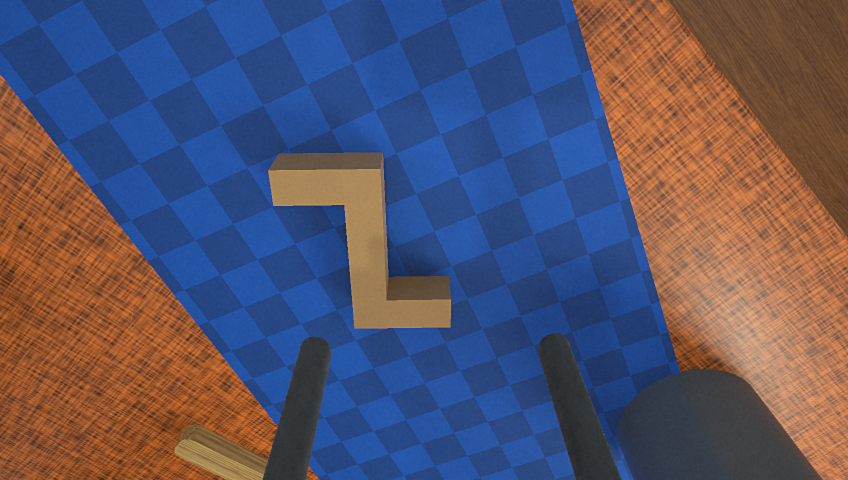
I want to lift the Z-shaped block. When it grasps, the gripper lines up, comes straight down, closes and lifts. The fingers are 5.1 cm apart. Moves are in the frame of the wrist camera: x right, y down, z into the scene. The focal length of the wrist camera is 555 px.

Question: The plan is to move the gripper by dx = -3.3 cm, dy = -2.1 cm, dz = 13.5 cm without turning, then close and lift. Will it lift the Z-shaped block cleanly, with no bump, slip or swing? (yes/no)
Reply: yes

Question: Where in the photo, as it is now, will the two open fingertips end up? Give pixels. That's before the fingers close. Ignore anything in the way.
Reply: (310, 251) and (414, 249)

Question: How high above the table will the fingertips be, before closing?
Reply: 1.4 cm

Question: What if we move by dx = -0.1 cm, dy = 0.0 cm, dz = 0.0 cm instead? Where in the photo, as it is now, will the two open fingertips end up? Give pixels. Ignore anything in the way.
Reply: (328, 347) and (534, 344)

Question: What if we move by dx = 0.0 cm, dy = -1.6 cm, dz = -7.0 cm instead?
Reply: (236, 324) and (653, 318)

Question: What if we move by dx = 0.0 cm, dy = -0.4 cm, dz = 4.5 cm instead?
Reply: (354, 309) and (509, 307)

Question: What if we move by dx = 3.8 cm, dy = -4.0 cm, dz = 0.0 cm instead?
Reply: (483, 185) and (688, 183)

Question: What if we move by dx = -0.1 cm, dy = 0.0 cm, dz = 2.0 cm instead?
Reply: (339, 333) and (519, 331)

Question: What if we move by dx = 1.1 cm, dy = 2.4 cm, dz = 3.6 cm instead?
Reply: (385, 403) and (548, 400)

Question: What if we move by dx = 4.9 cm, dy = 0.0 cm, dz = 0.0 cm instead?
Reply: (528, 347) and (733, 344)
